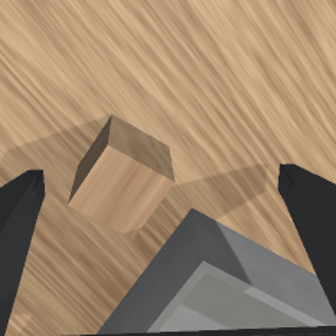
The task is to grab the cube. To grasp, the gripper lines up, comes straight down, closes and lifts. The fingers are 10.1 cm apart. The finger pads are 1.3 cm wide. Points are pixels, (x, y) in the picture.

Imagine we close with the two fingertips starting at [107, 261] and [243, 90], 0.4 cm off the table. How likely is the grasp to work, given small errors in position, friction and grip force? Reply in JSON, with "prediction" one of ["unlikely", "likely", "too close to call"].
{"prediction": "too close to call"}
